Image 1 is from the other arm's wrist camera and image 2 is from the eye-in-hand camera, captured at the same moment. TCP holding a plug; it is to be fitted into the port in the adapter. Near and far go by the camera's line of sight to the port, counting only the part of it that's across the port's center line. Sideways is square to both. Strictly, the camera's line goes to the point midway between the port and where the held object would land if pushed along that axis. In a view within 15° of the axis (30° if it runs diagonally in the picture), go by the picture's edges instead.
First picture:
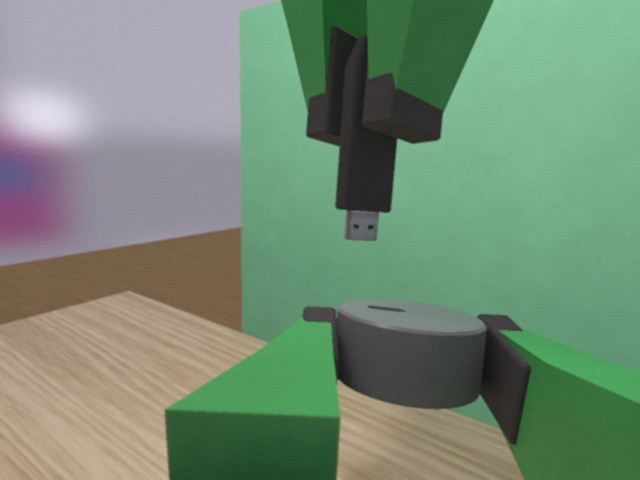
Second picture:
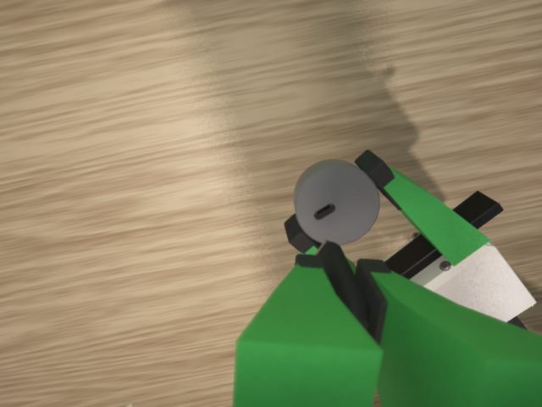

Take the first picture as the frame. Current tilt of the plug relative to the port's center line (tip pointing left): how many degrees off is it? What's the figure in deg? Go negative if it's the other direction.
0
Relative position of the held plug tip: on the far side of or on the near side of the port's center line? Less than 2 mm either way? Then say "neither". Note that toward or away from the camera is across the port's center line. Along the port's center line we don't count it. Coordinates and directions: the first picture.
Near side
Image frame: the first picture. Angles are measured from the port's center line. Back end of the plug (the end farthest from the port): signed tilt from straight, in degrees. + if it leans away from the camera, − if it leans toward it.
-4°
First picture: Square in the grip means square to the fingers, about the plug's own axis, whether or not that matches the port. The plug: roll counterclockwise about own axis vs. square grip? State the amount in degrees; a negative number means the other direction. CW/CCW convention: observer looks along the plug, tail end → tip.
-27
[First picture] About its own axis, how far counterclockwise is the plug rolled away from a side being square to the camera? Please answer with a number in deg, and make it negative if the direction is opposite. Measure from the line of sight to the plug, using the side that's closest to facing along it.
+20
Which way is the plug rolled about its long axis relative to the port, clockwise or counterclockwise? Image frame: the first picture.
Counterclockwise
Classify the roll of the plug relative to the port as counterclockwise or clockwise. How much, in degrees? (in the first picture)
26 deg counterclockwise
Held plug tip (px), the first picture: (360, 240)
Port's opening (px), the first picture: (386, 308)
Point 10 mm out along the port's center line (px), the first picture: (389, 270)
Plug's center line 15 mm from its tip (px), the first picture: (365, 177)
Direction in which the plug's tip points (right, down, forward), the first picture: [-0.07, 0.99, 0.11]
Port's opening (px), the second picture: (324, 211)
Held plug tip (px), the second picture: (322, 248)
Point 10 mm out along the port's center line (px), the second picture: (328, 219)
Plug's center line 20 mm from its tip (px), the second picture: (332, 276)
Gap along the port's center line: 17 mm
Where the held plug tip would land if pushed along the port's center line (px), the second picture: (317, 232)
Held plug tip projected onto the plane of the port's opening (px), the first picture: (354, 309)
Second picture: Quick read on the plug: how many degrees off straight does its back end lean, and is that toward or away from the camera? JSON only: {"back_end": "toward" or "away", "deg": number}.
{"back_end": "away", "deg": 4}
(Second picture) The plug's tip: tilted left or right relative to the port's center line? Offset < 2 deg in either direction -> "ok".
ok
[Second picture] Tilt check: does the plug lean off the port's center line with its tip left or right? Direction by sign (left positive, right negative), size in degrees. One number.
+1
